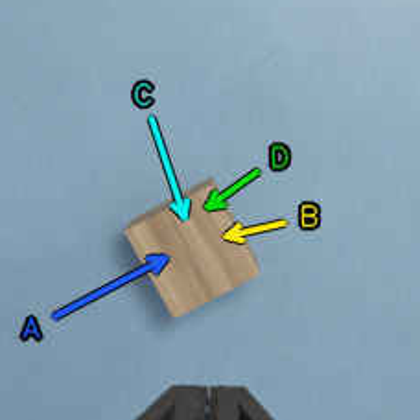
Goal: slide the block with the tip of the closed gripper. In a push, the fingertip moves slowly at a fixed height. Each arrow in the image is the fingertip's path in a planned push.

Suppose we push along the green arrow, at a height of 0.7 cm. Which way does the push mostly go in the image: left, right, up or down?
left

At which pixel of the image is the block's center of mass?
[193, 246]

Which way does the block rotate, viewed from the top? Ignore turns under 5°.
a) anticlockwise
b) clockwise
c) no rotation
a
